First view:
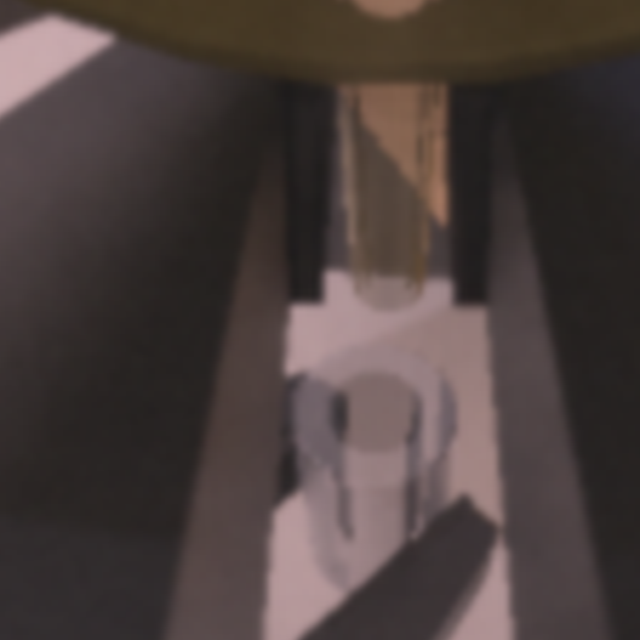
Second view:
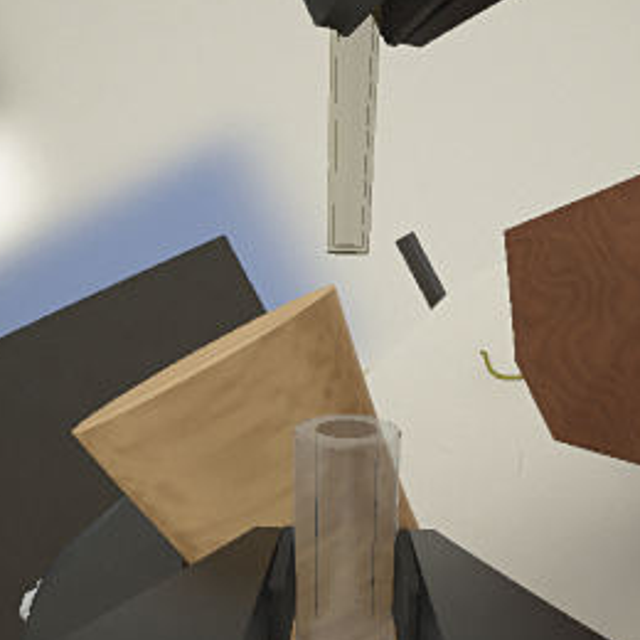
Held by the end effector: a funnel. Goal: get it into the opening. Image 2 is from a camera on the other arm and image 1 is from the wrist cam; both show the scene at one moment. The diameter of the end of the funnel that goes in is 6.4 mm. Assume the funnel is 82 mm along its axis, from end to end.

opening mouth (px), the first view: (375, 411)
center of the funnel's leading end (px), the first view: (388, 281)
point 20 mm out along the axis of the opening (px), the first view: (374, 312)
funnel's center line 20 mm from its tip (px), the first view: (389, 149)
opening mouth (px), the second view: (347, 428)
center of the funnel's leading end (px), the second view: (347, 253)
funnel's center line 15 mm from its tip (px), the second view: (351, 130)
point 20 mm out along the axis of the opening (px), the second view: (350, 269)
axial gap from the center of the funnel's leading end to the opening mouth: 21.8 mm
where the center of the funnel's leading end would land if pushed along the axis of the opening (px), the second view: (344, 424)
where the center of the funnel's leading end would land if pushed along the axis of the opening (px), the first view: (388, 393)
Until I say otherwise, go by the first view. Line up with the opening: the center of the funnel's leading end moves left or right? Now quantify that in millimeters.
left, 1.1 mm
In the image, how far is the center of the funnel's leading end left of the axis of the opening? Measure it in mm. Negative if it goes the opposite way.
-1.1
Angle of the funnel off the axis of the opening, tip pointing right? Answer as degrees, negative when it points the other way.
0
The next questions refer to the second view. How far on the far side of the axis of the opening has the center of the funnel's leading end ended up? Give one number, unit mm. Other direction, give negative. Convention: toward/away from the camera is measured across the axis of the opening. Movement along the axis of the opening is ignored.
+2.0
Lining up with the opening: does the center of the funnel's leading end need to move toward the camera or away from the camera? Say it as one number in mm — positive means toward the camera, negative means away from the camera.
+2.0
